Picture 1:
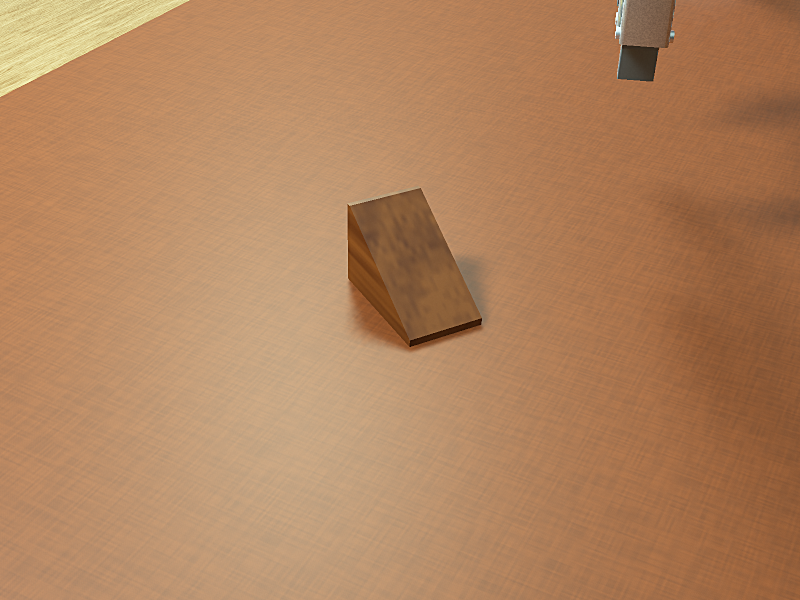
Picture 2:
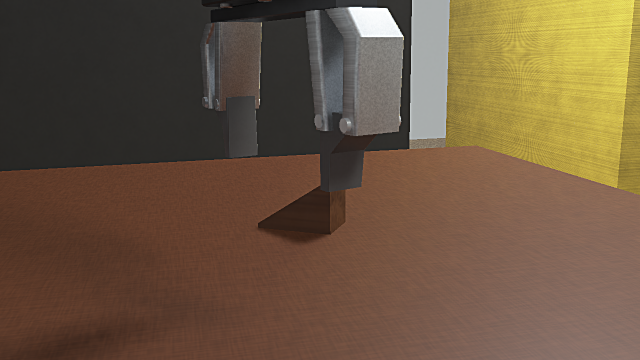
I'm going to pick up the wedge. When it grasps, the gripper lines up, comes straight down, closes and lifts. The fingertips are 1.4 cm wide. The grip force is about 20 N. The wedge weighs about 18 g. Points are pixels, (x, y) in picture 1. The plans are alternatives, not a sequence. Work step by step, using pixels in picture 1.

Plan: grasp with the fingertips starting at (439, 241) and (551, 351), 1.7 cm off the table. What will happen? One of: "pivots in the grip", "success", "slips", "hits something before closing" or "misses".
Way in: a finger hits the wedge at (418, 215).
Answer: hits something before closing

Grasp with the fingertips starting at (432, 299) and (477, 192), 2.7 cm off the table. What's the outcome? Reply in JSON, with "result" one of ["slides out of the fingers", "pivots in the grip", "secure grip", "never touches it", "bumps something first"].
Way in: clear.
Between the pads: nothing. They close 0.6 cm short of it.
Answer: {"result": "never touches it"}
